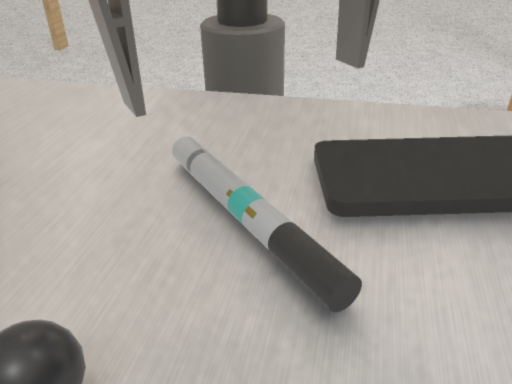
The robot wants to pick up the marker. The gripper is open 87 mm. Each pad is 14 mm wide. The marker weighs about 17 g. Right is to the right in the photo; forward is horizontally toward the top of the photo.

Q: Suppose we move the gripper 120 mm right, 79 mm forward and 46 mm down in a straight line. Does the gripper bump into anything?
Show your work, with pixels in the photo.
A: Path of the gripper's tip: [253, 83] to [467, 109]
Height above the table: 74 mm to 28 mm
Nothing is in the way.
Answer: No
